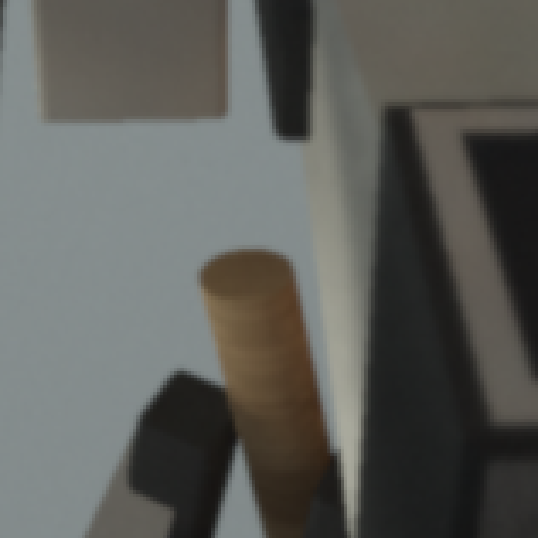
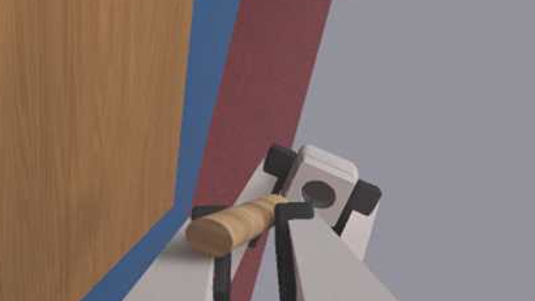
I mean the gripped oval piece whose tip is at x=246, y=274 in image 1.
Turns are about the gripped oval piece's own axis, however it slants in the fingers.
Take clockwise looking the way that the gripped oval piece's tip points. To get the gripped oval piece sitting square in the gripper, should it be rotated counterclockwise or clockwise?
counterclockwise
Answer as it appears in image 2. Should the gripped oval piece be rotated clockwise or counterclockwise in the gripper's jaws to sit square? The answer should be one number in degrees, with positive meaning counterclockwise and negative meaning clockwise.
20
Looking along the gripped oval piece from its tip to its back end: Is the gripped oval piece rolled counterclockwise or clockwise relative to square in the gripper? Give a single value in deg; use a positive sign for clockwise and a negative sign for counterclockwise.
-20
